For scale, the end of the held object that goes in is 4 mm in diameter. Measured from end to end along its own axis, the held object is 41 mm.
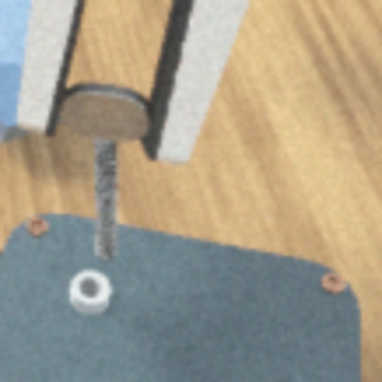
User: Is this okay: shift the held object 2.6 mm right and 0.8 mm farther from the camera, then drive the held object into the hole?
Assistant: Not yet. That move goes the wrong way. Swing the held object's top 4 degrees right, pivoting on its lower end. Move the held object 2.6 mm left and 0.8 mm farther from the camera. Then slide it straight in.

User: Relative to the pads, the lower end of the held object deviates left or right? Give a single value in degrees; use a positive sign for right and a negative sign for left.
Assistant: +13
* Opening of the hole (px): x=90, y=287
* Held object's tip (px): x=107, y=253
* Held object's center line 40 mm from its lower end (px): x=105, y=94
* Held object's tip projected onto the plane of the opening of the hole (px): x=103, y=292
